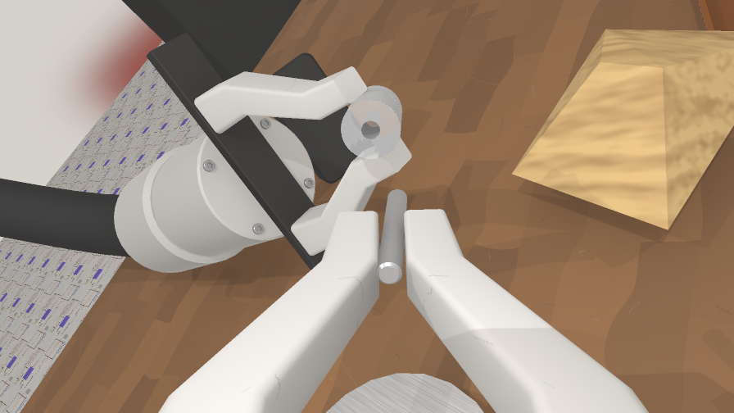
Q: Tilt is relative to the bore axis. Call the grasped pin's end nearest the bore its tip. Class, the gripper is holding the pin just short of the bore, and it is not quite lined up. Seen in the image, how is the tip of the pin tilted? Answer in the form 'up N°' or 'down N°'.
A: up 3°
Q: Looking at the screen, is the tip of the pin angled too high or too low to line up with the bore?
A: Too high
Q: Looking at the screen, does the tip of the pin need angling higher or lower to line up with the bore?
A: Lower
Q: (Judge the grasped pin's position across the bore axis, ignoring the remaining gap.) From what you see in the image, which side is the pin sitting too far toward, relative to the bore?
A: The right
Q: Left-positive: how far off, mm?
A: -9.3 mm
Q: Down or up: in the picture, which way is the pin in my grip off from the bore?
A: down
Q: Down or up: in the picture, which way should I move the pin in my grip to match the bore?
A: up
